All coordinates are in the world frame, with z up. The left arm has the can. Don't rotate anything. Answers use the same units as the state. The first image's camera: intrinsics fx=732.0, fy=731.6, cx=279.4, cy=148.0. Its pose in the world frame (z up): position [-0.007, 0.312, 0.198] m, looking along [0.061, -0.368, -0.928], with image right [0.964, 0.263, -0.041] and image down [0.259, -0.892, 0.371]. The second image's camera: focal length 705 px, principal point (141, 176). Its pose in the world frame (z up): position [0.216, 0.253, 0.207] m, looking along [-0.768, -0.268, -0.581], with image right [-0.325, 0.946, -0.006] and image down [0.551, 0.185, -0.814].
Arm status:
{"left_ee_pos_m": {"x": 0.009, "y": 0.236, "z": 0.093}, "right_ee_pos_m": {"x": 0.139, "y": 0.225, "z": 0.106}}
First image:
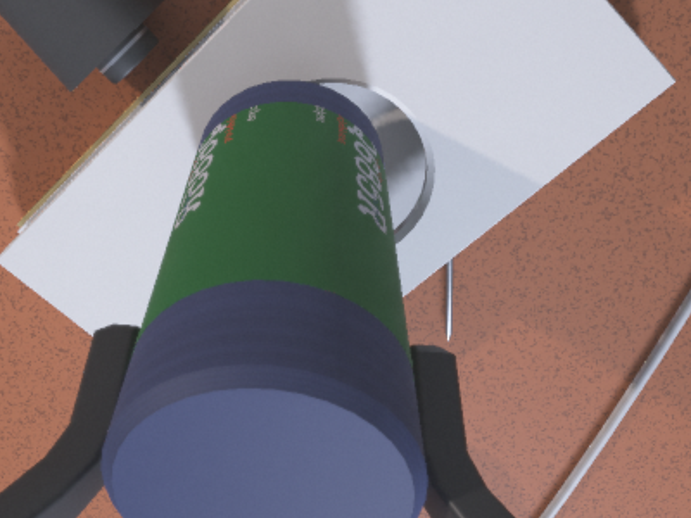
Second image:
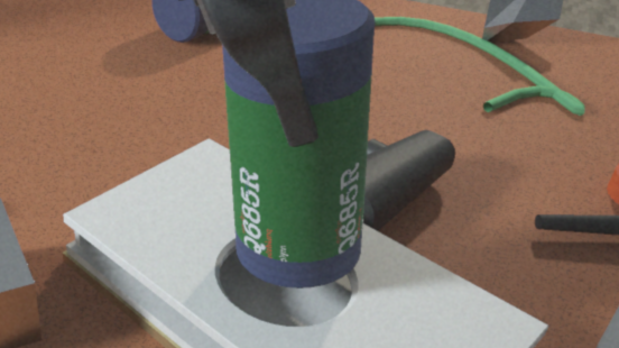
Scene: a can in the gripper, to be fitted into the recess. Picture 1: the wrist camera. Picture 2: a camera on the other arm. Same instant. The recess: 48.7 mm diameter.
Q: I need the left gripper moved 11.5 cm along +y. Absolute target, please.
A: {"x": 0.009, "y": 0.351, "z": 0.093}
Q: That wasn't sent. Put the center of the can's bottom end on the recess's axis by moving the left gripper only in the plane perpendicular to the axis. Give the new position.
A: {"x": 0.021, "y": 0.234, "z": 0.093}
